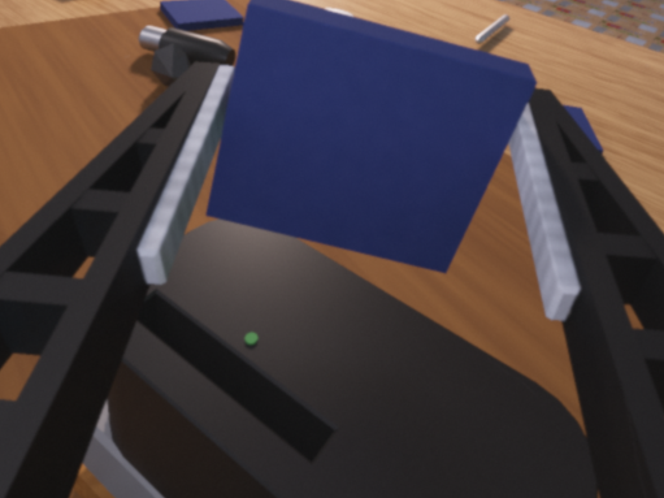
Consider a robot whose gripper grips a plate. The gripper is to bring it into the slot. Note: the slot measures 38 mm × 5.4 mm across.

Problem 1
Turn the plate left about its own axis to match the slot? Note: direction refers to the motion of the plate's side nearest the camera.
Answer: Yes
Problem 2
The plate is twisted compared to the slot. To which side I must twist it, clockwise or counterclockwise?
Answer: Clockwise
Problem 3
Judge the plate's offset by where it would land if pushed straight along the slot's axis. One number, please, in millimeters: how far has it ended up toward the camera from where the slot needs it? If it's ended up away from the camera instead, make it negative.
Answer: -9 mm
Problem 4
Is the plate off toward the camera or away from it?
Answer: away
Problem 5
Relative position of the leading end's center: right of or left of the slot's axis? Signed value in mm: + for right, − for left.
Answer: 14
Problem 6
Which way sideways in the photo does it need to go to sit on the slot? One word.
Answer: left
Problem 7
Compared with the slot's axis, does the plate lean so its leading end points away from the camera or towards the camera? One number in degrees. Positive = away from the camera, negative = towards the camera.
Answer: 3
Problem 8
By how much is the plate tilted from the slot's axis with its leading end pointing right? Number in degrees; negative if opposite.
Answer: -8
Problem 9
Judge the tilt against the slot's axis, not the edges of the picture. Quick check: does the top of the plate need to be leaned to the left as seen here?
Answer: Yes.
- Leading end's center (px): (328, 234)
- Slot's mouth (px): (224, 365)
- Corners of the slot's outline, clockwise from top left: (128, 311), (156, 291), (335, 428), (311, 460)
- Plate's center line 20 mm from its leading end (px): (363, 130)
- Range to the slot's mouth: 10.2 cm
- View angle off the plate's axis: 47 deg
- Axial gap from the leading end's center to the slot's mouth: 19 mm
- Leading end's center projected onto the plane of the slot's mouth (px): (316, 322)
